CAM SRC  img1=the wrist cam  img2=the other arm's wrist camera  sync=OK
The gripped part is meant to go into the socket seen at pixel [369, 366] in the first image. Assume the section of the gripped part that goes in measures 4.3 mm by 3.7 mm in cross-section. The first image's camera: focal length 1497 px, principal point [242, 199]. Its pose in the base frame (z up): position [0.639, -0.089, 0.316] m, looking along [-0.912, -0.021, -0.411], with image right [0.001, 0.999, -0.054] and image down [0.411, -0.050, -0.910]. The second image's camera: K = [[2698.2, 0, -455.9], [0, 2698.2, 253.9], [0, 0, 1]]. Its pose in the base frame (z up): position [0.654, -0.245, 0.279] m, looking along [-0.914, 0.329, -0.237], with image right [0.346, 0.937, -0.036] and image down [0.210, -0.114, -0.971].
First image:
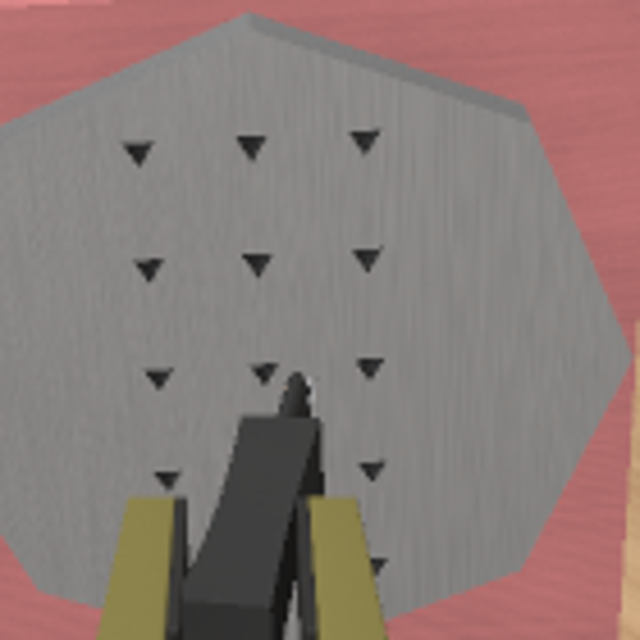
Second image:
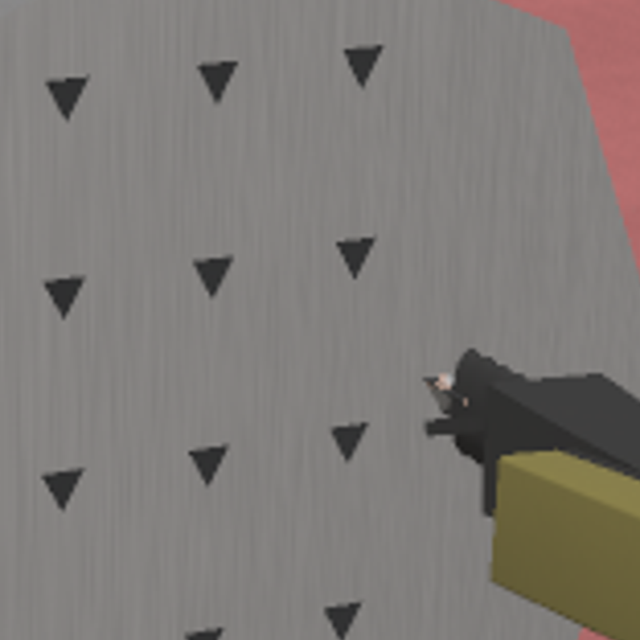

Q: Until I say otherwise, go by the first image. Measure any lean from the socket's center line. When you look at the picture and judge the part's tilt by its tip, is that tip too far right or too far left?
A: The tip is too far right.
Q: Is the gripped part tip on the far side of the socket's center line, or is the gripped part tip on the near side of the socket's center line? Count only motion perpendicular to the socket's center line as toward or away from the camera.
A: near side
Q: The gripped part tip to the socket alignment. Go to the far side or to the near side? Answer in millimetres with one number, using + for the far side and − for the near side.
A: 15.5
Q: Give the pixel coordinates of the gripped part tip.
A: [303, 385]
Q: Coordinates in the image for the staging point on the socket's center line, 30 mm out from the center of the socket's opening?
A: [386, 472]
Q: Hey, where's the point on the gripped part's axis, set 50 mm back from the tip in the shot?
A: [234, 616]
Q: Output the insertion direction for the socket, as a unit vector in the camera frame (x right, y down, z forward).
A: [0.00, -0.41, 0.91]
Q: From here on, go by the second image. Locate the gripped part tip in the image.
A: [443, 388]
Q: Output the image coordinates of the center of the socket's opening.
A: [349, 438]
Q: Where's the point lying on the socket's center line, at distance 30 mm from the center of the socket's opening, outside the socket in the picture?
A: [544, 524]
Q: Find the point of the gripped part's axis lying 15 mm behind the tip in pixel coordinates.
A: [525, 434]
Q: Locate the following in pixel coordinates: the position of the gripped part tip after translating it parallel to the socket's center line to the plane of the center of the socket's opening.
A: [261, 316]
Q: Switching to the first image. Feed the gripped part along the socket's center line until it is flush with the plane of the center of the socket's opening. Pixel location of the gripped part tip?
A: [296, 290]
